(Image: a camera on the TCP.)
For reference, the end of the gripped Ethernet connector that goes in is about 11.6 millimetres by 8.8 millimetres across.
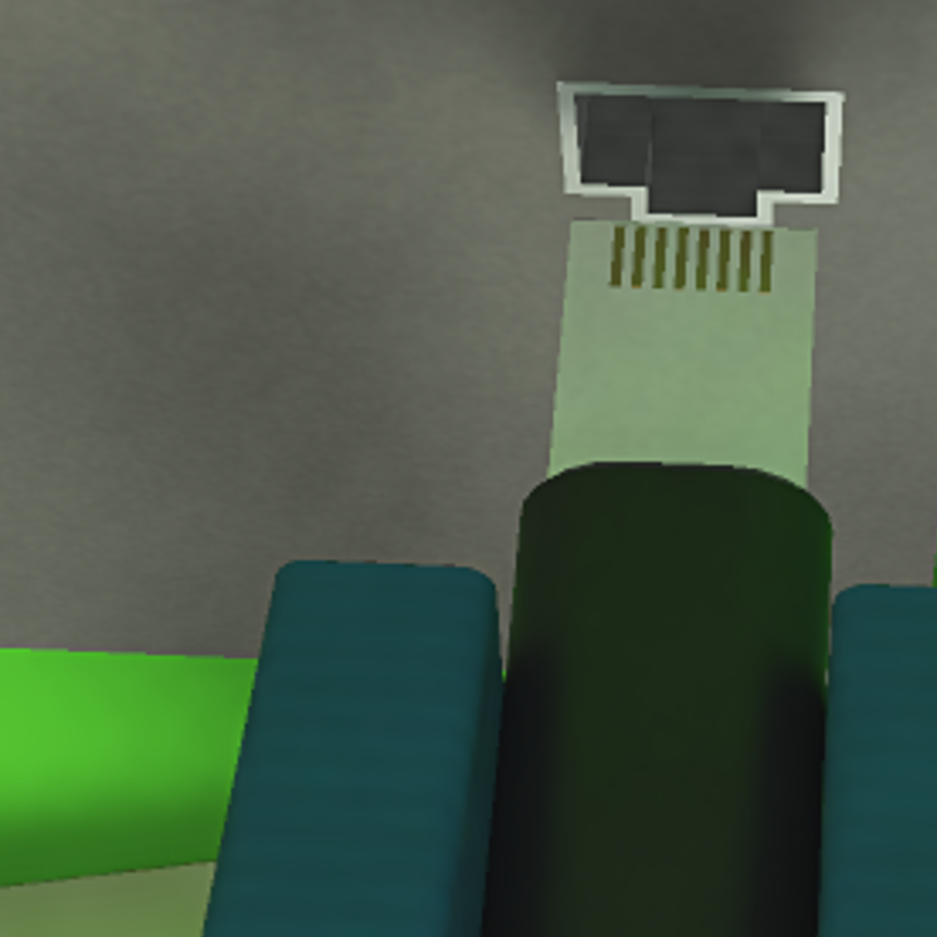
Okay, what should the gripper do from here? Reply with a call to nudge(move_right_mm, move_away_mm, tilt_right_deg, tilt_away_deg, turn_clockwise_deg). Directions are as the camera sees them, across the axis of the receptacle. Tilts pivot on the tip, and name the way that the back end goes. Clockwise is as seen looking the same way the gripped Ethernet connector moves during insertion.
nudge(-0.1, 0.2, 0, 0, 0)
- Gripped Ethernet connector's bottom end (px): (695, 261)
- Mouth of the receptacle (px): (700, 143)
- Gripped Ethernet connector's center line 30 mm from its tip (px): (657, 826)
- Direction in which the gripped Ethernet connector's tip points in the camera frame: [0.05, -0.89, 0.46]
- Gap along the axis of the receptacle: 7.3 mm
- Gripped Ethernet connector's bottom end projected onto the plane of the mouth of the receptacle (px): (703, 140)
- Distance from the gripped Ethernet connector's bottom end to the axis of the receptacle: 0.3 mm
